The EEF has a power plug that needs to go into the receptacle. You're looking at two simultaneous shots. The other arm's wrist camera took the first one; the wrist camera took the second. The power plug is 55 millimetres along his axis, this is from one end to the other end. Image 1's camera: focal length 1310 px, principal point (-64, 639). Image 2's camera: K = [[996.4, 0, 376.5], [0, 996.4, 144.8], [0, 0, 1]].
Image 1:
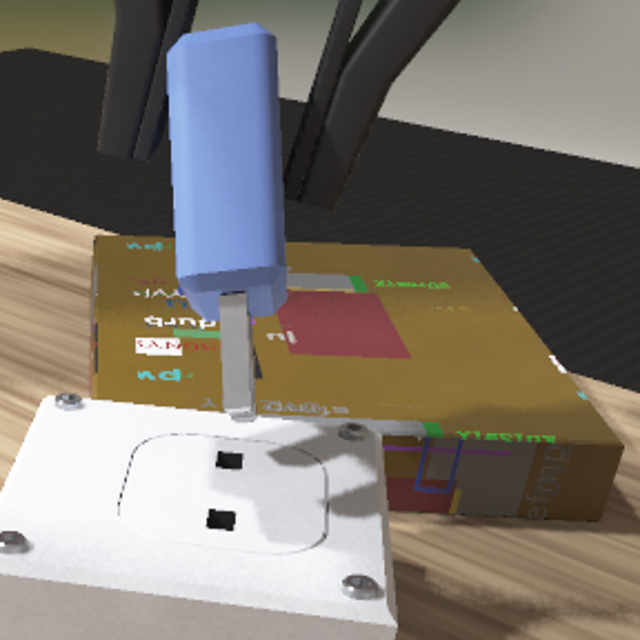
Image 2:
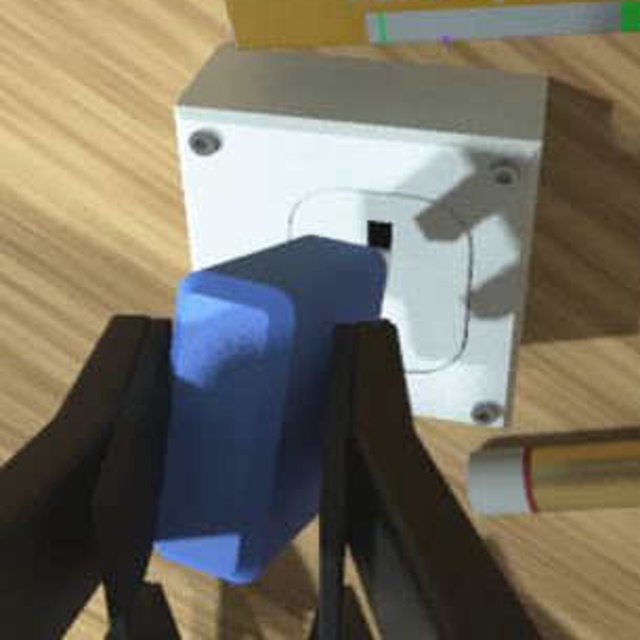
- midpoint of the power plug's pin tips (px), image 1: (241, 417)
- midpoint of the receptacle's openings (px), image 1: (225, 489)
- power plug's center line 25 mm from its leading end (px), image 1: (234, 258)
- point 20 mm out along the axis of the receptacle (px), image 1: (242, 374)
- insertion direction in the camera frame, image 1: [-0.01, 0.83, 0.55]
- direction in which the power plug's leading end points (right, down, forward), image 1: [0.06, 0.99, 0.08]
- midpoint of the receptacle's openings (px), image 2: (379, 285)
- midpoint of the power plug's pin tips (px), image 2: (370, 329)
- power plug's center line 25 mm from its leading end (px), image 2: (311, 367)
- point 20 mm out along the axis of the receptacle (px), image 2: (356, 362)
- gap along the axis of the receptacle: 12.5 mm
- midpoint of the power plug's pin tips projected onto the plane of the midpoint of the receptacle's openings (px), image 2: (383, 283)
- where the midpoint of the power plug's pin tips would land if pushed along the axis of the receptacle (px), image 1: (231, 487)
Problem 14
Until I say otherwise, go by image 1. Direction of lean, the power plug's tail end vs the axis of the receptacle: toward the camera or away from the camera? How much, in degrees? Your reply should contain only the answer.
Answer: 27 degrees away
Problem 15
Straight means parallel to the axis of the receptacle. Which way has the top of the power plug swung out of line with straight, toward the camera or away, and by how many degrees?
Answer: Away from the camera, 27°
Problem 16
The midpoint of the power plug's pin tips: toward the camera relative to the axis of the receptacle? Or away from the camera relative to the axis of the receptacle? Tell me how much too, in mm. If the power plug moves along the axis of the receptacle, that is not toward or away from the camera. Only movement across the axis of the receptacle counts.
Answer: 0.7 mm away
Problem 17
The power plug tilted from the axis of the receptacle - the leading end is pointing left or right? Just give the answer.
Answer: right
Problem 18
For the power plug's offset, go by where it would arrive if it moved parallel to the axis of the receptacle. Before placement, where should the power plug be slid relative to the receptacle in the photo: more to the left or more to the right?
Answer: It should be slid more to the left.
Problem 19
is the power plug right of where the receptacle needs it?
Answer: yes
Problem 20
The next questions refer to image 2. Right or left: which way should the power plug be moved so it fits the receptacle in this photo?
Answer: left
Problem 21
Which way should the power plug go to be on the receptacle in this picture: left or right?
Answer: left
